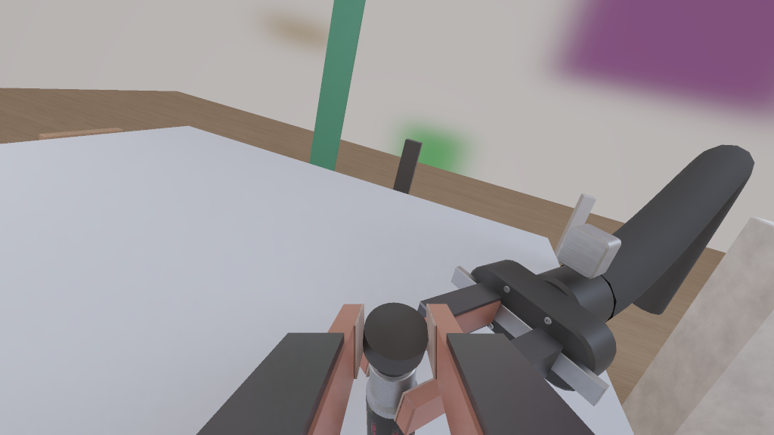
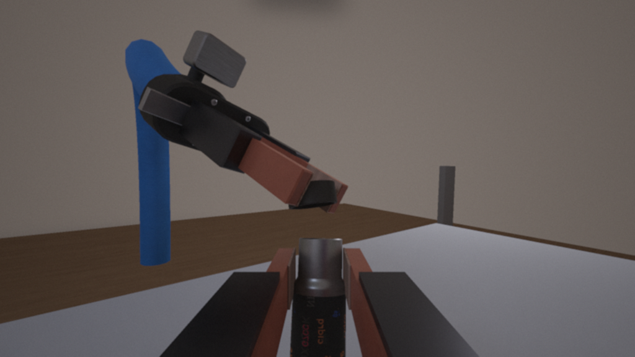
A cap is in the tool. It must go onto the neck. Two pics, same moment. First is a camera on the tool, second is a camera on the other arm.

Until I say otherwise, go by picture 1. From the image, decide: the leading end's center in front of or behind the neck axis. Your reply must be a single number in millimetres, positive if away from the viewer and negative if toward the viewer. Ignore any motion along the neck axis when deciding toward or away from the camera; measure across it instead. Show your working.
Picture 1: leading end at (393, 344), neck at (393, 359)
Picture 2: leading end at (313, 205), neck at (320, 238)
Let g be the gap along the axis, d the offset away from picture 1's camera, and s the offset to the right in picture 1
s ≈ -0.1 mm
In picture 1 it looks 6.1 mm out along the axis: 0.6 g + 0.8 d = 6.1
In picture 2 it looks 18.3 mm out along the axis: 1.0 g = 18.3
Solving: g = 18.3 mm, d = -6.1 mm
=> -6.1
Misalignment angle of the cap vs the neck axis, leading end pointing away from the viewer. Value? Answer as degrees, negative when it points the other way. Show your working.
Leading end at (393, 344)
10 mm back along its center line: (396, 332)
If it were straight, that would be at (394, 329)
The difference has a component of 2.2 px toward the viewer
At about 1.81 px/mm, that's 2.2 / 1.81 = 1.2 mm
Its back end leans asin(1.2 / 10) = 7° that way, so its leading end points away from the viewer
=> 7
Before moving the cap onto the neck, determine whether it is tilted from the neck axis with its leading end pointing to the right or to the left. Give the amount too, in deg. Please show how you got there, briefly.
Leading end at (393, 344)
10 mm back along its center line: (396, 332)
If it were straight, that would be at (394, 329)
The difference has a component of 2.3 px to the right
At about 2.27 px/mm, that's 2.3 / 2.27 = 1.0 mm
Its back end leans asin(1.0 / 10) = 6° that way, so its leading end points to the left
=> Left, 6 degrees
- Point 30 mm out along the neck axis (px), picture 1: (394, 316)
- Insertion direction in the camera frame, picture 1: [-0.01, 0.86, 0.51]
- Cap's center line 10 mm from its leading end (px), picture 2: (311, 189)
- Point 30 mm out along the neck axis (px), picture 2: (322, 185)
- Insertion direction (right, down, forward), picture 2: [-0.03, 0.98, -0.22]
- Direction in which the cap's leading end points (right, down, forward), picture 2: [0.13, 0.97, -0.20]
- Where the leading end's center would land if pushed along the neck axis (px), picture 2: (312, 238)
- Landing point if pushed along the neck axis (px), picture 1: (392, 370)
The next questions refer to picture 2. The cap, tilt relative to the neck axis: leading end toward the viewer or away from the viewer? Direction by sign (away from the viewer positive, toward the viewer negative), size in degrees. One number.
1
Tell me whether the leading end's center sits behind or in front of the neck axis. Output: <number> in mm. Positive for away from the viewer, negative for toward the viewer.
3.7
